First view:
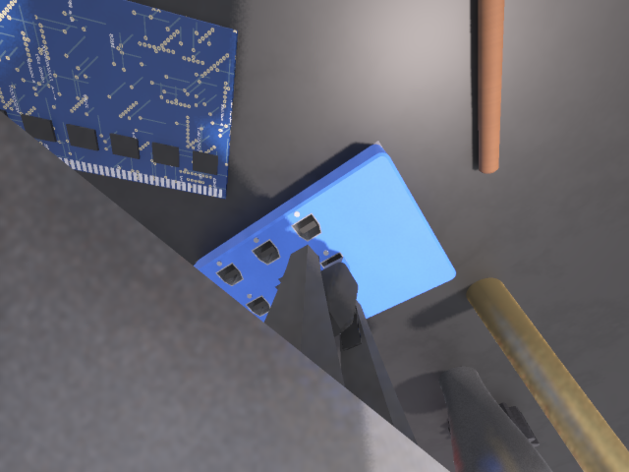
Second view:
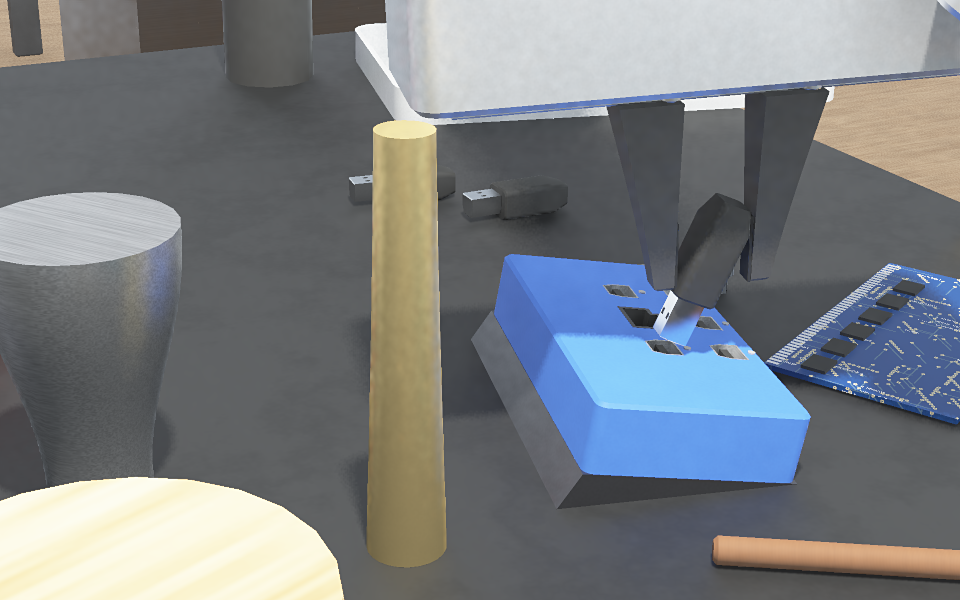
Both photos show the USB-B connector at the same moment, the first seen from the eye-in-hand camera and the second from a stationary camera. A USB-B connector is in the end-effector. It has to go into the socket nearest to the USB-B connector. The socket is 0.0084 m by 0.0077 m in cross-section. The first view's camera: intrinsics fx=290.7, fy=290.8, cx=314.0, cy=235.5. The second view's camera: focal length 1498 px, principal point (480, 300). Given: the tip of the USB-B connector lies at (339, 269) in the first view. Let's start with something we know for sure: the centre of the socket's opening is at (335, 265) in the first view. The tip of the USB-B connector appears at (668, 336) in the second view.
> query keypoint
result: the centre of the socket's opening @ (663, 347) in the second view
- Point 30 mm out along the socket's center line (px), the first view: (334, 320)
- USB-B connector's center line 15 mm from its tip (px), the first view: (333, 286)
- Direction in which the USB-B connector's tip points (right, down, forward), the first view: [0.21, -0.25, 0.95]
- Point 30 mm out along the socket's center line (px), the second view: (688, 239)
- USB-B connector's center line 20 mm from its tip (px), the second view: (701, 268)
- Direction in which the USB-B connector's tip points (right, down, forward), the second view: [-0.39, 0.88, 0.29]
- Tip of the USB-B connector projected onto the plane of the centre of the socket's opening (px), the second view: (664, 349)
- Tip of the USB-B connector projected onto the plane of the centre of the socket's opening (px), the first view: (339, 263)

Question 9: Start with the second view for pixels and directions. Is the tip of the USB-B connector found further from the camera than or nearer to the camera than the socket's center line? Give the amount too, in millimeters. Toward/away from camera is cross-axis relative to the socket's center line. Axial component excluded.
1.4 mm nearer

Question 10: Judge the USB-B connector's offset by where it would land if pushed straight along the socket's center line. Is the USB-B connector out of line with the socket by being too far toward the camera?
Yes

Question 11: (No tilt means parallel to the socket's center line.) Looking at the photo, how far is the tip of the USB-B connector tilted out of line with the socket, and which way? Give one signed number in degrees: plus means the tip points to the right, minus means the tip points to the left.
-12°

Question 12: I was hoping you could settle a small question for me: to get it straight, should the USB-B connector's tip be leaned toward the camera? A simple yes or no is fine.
No

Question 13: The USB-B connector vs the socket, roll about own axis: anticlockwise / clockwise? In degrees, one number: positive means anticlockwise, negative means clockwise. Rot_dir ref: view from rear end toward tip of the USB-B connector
-1

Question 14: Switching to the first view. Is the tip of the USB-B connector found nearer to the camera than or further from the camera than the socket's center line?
Nearer

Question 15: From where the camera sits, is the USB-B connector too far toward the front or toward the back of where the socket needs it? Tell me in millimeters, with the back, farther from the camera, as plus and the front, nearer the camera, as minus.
-0.7 mm
